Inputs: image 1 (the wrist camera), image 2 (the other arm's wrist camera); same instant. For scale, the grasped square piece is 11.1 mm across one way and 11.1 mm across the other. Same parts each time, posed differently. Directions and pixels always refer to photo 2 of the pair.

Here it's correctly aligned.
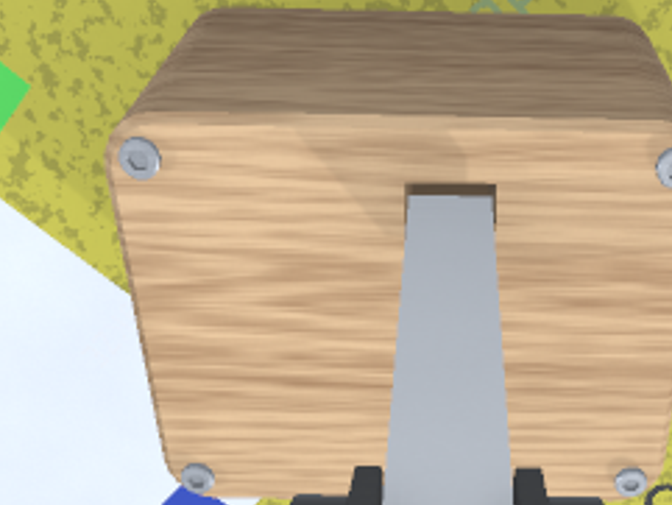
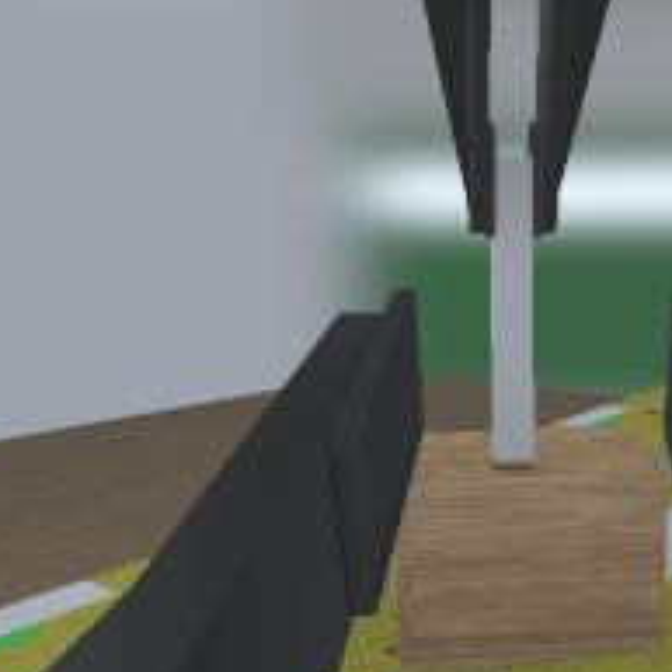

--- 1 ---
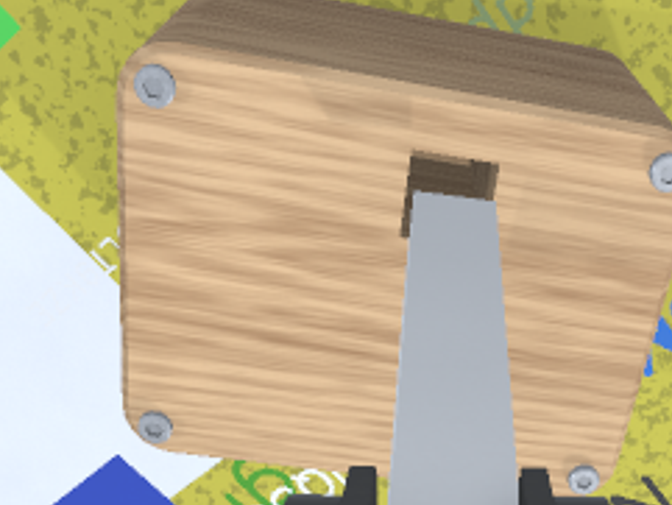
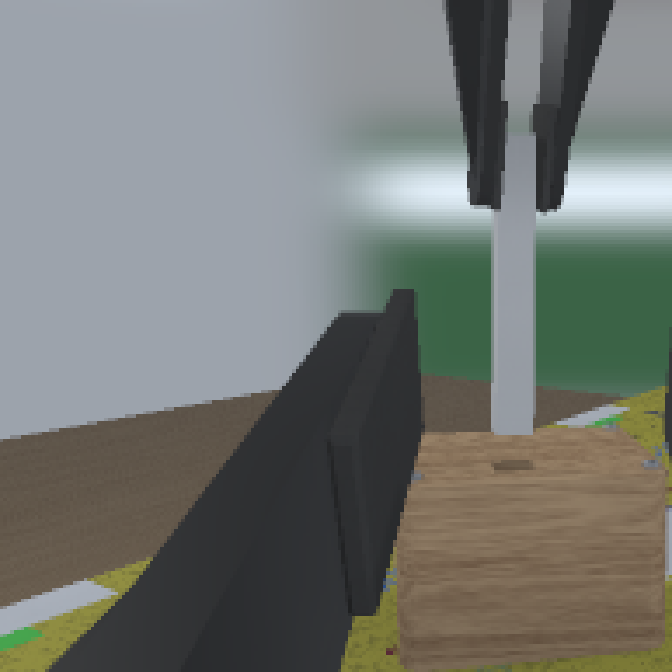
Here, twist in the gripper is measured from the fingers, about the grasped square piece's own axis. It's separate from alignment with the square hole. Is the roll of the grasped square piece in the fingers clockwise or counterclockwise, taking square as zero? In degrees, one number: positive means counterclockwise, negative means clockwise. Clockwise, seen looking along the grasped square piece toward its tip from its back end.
-7

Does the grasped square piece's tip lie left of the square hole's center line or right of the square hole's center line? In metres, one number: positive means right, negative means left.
-0.0003

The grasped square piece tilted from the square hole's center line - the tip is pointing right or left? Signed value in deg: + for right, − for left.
-1

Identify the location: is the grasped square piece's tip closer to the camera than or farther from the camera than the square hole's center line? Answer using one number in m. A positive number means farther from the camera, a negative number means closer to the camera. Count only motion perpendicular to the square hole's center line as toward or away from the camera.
0.0016

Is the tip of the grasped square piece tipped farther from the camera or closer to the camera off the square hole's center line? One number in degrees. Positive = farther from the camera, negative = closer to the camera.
-5

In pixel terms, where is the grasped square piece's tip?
(512, 432)

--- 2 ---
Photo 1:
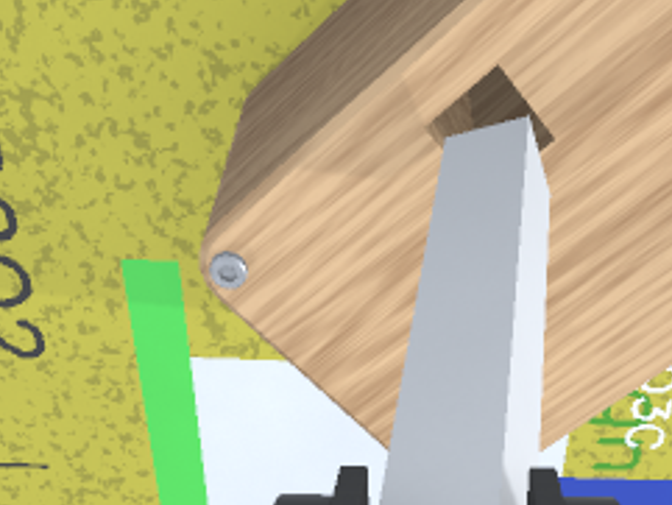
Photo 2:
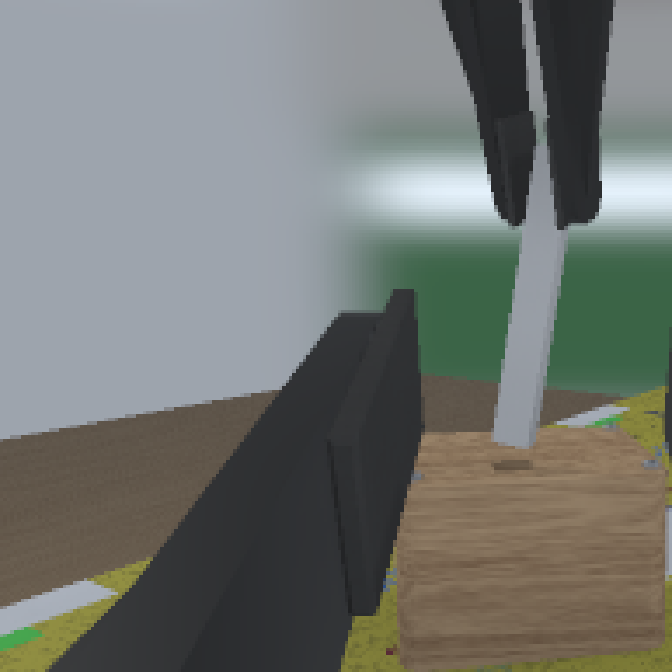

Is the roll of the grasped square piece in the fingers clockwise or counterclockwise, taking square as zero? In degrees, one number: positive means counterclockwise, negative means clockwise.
18

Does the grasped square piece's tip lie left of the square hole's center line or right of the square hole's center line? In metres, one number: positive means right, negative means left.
0.0003

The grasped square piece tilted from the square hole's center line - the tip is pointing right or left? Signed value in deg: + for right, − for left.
-9

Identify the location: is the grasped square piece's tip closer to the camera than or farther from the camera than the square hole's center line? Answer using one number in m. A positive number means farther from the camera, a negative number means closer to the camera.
0.0018

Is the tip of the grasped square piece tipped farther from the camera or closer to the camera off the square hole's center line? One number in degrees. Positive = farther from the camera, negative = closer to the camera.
-1

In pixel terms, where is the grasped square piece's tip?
(514, 442)
